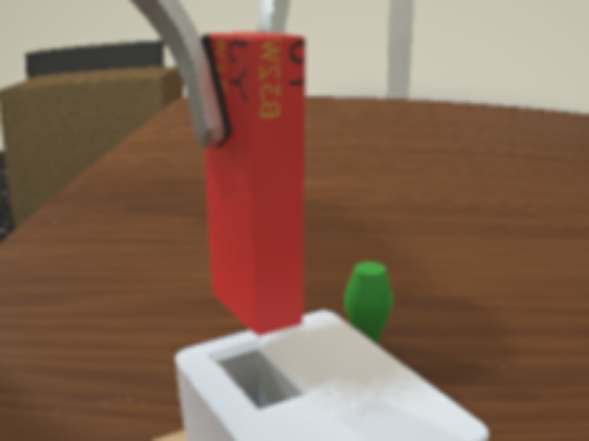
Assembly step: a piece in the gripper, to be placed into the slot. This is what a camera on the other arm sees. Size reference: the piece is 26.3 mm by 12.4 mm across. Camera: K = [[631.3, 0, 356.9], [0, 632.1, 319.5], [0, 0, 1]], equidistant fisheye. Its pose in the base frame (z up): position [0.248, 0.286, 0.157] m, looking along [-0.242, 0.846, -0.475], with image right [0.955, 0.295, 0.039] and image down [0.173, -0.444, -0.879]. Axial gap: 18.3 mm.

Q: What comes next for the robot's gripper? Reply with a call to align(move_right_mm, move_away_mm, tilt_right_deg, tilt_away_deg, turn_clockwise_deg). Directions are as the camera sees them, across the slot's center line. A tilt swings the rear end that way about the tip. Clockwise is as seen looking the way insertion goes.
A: align(0.0, 0.0, 0, 0, 0)
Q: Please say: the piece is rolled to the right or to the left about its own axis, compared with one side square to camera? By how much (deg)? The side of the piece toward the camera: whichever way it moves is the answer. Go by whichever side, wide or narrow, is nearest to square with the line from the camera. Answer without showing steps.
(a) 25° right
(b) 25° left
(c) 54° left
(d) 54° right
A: a
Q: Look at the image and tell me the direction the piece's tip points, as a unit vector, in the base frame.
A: [0.00, 0.00, -1.00]
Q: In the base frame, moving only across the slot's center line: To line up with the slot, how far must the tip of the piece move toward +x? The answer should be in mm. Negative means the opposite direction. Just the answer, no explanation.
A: 0
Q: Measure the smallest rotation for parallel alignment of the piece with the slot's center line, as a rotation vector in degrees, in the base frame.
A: [0, 0, 0]
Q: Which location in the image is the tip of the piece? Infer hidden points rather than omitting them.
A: (255, 310)
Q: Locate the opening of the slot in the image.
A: (258, 371)
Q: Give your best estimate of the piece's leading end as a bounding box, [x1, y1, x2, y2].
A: [215, 286, 299, 337]
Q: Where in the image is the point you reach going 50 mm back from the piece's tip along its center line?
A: (250, 109)
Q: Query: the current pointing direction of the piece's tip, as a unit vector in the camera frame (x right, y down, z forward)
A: [-0.04, 0.88, 0.48]
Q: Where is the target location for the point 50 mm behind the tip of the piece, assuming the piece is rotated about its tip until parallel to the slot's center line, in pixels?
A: (250, 109)
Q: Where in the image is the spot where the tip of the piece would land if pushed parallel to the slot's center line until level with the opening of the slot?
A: (258, 371)
